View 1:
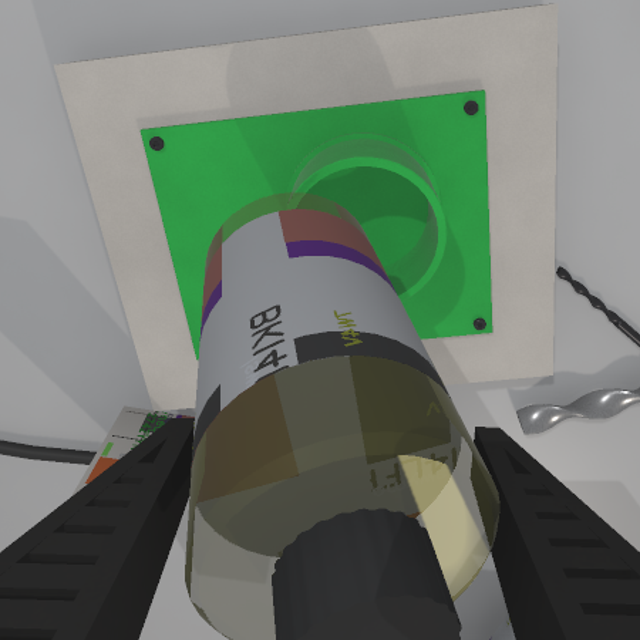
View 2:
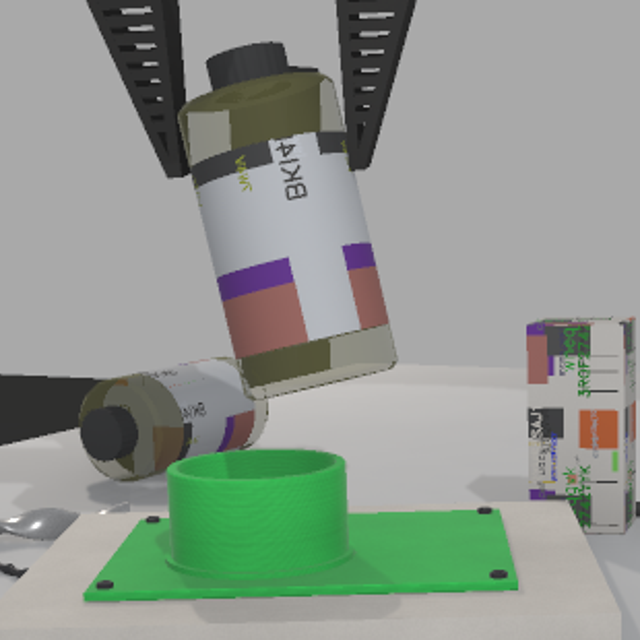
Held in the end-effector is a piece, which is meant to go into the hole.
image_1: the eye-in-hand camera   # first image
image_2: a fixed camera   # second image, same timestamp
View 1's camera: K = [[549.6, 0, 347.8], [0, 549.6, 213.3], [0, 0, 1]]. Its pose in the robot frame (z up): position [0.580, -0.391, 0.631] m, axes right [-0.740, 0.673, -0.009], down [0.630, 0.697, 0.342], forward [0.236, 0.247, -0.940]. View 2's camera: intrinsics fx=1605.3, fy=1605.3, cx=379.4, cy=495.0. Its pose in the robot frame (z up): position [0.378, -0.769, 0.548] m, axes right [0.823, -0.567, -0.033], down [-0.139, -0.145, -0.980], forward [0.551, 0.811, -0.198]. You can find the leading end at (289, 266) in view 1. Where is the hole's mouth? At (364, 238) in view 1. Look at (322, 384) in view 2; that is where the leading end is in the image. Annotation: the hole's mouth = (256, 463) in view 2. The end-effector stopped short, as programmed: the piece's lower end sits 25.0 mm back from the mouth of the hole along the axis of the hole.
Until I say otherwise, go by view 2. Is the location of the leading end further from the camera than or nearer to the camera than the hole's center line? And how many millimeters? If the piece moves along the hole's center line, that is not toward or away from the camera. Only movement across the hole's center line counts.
6 mm nearer

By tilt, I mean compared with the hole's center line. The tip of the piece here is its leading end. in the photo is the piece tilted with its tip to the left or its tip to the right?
right

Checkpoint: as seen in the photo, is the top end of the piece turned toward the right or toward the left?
left

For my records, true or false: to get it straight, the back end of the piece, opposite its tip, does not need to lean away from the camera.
True

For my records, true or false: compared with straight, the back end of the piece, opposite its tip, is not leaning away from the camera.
False
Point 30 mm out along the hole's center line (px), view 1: (366, 278)
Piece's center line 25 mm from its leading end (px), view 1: (300, 314)
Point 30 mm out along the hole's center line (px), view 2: (251, 369)
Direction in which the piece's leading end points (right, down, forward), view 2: [0.23, 0.97, 0.09]
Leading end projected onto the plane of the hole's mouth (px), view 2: (325, 464)
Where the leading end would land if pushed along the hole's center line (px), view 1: (297, 234)
